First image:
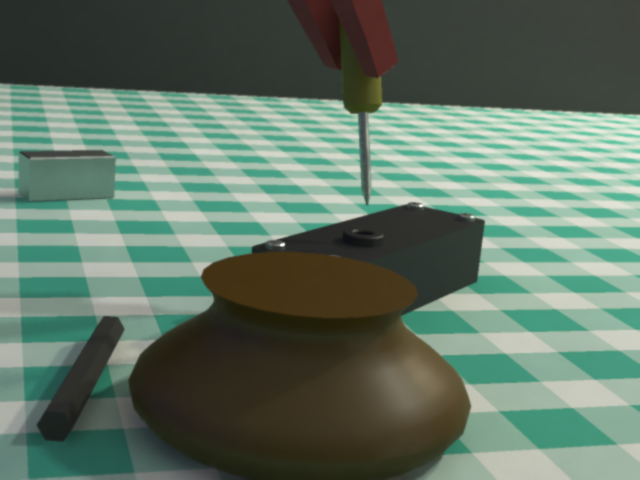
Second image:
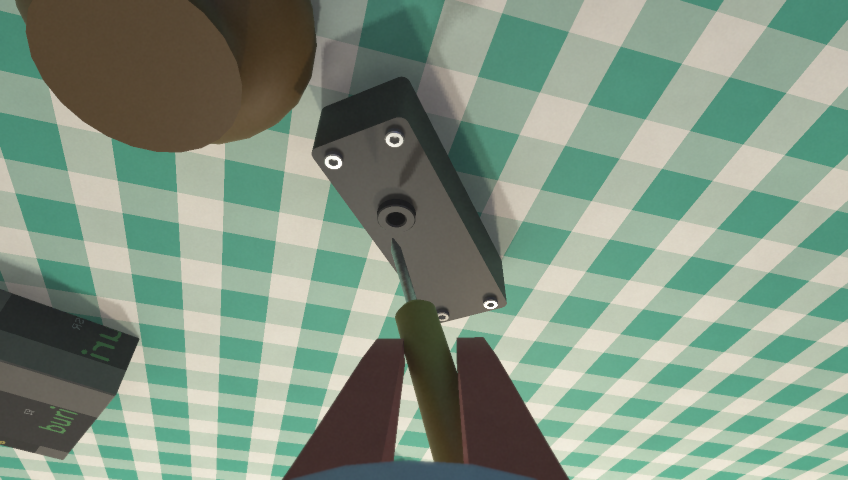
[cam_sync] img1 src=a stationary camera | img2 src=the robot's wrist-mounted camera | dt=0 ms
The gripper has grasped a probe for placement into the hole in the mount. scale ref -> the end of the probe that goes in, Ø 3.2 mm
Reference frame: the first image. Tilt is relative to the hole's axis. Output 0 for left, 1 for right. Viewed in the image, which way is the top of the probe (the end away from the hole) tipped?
0

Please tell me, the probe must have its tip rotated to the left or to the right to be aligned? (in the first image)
To the left.

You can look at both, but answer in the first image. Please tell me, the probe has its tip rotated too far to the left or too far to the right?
Too far to the right.

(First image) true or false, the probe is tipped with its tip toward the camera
true

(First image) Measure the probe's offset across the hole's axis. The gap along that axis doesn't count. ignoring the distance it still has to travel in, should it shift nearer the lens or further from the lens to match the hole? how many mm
further from the lens, 0.7 mm
